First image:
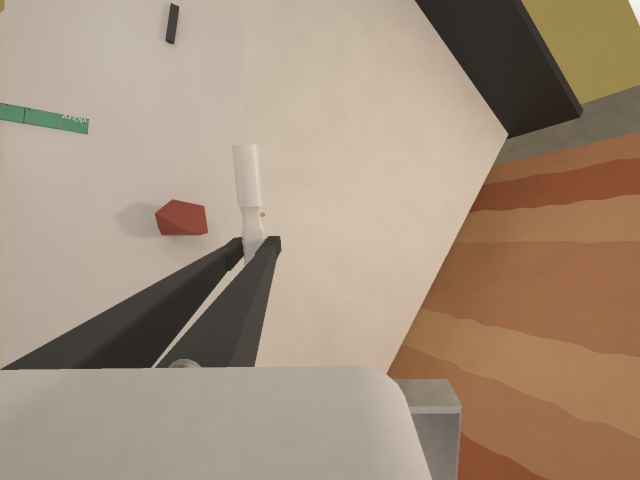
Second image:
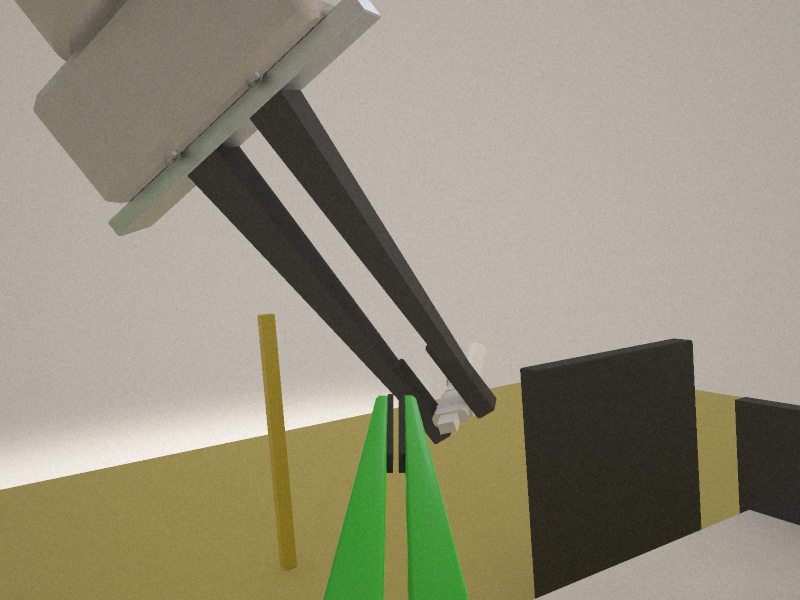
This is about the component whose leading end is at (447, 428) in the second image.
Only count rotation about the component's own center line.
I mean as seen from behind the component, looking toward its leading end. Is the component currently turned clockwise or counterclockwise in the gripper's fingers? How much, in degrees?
counterclockwise, 19°
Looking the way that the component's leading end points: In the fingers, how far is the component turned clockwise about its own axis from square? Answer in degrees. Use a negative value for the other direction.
-19
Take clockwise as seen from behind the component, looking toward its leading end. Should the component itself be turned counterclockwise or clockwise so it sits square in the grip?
clockwise
